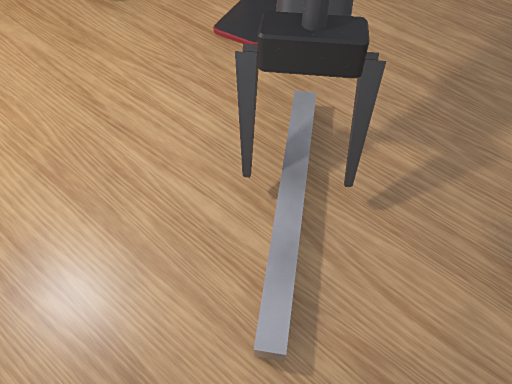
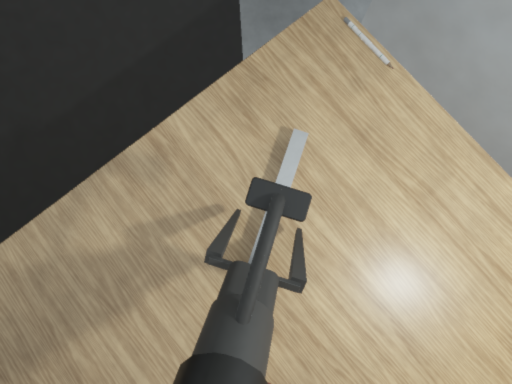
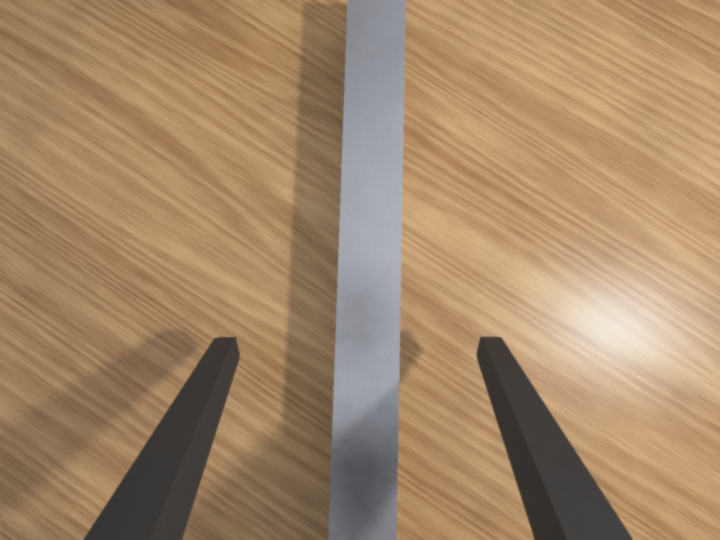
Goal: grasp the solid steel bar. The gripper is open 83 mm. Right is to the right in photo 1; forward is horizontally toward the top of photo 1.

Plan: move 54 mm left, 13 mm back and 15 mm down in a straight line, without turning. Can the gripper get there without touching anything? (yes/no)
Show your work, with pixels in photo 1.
Path of the gripper's tip: (296, 181) to (236, 203)
Height above the table: 28 mm to 12 mm
After 37 mm, a finger hits the solid steel bar at (305, 185).
Answer: no
